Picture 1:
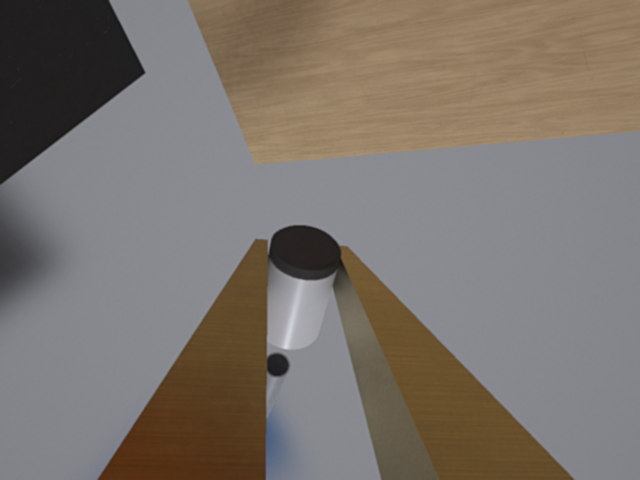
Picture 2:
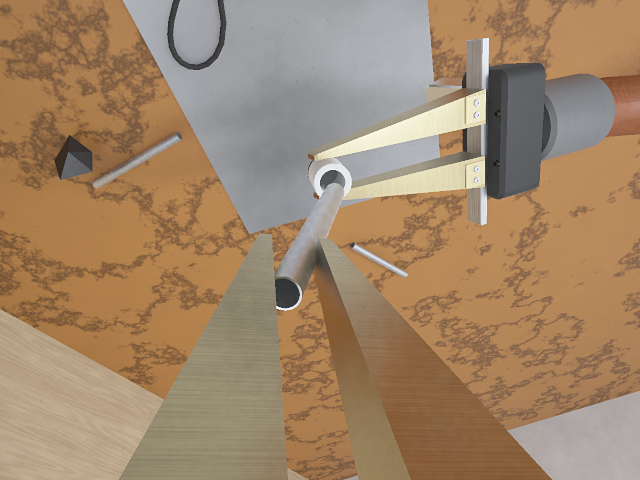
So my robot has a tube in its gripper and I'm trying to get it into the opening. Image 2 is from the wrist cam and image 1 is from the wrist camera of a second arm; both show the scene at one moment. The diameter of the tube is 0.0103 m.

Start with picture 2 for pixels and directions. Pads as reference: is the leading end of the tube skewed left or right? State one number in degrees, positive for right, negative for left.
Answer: 15

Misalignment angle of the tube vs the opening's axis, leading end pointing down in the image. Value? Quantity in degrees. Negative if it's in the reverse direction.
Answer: 0

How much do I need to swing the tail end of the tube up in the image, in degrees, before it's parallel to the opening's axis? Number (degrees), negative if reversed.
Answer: 0

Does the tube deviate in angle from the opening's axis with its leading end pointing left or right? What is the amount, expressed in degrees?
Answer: right, 15°

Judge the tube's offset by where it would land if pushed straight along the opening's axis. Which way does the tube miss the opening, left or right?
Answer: left

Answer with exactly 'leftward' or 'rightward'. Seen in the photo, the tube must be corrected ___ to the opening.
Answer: rightward
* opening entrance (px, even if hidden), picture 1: (288,325)
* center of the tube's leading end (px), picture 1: (277,364)
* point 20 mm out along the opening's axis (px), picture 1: (279,362)
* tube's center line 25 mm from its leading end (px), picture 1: (267,388)
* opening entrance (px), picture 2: (332,182)
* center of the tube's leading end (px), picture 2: (334,192)
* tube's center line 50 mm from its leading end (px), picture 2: (320,220)
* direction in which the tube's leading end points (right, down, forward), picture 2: [0.15, -0.33, 0.93]
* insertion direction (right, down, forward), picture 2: [-0.11, -0.32, 0.94]
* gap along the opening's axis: 24.9 mm
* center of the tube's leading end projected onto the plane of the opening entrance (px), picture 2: (328,183)
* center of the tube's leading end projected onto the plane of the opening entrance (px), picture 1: (287,319)
